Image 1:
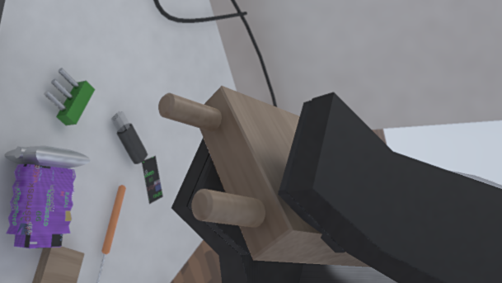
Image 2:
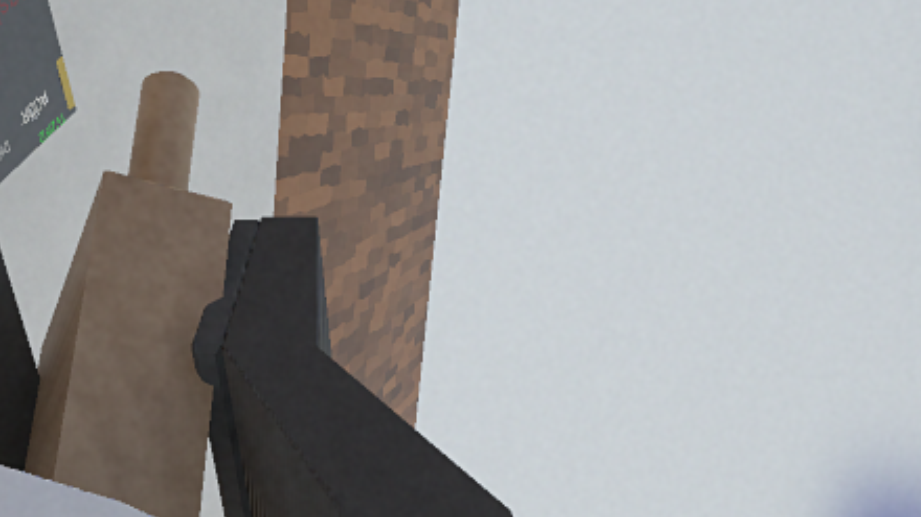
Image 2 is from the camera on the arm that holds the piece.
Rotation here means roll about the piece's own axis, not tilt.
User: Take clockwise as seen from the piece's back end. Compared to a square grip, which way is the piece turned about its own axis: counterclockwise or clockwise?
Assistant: clockwise

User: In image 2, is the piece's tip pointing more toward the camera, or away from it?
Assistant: away
